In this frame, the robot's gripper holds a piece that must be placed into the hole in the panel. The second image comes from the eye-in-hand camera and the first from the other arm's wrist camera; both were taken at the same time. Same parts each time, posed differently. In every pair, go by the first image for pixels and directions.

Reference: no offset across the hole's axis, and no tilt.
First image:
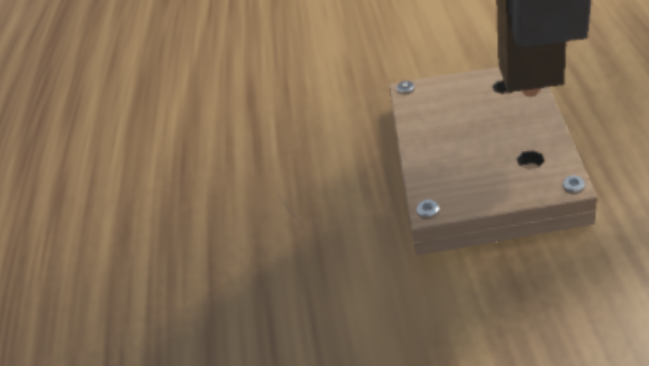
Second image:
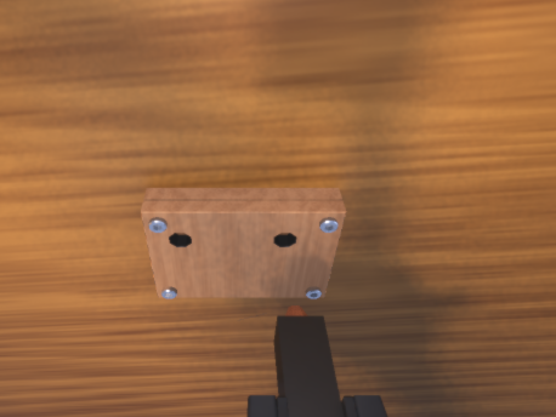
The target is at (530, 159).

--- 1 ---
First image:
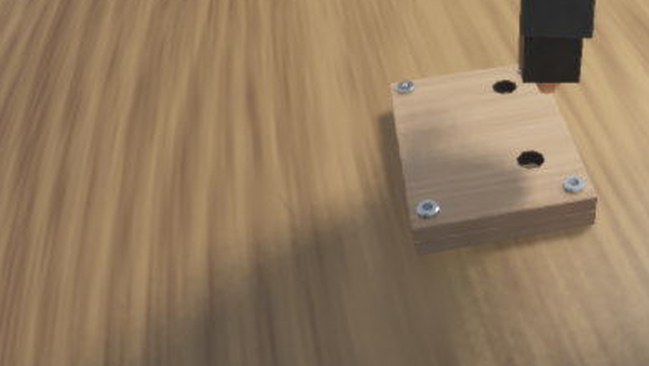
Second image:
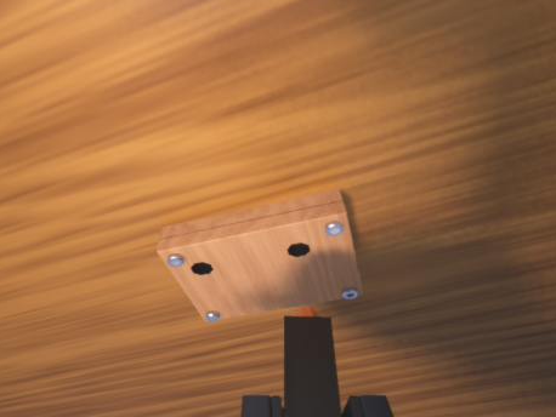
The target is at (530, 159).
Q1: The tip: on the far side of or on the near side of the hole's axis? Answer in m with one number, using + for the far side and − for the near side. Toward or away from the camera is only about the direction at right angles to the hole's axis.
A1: 0.0013
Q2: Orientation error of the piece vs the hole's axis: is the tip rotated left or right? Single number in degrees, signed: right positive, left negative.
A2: -2

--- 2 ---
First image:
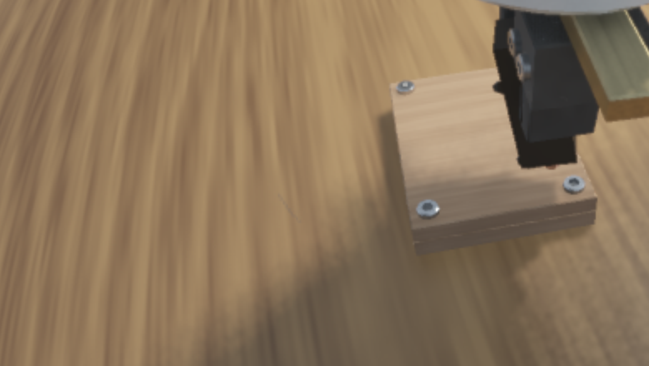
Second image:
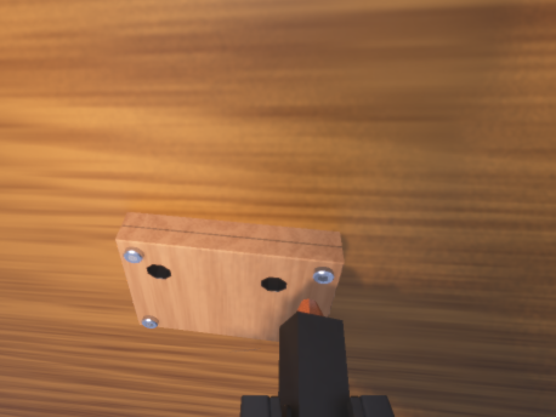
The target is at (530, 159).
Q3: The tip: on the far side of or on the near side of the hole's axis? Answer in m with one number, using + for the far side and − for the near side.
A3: -0.0091
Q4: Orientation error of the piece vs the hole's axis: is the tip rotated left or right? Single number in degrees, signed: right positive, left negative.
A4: 9

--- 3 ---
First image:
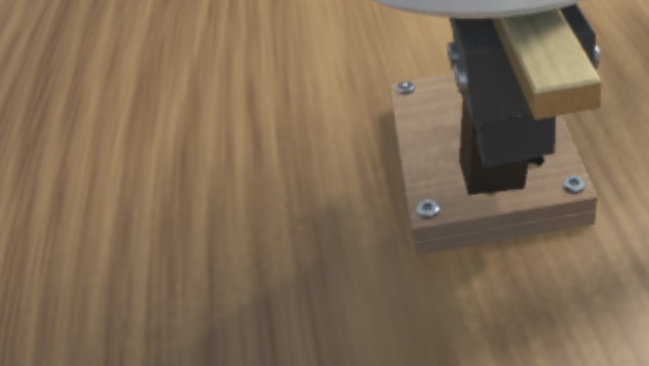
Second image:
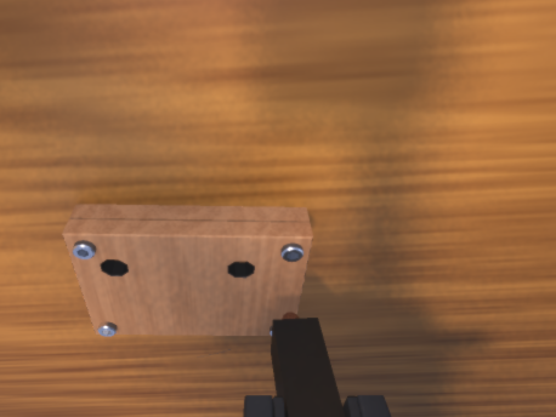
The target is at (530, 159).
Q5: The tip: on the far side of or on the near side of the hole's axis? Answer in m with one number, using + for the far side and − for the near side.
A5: -0.0182
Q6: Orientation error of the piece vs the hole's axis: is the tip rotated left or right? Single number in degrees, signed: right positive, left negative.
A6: -6
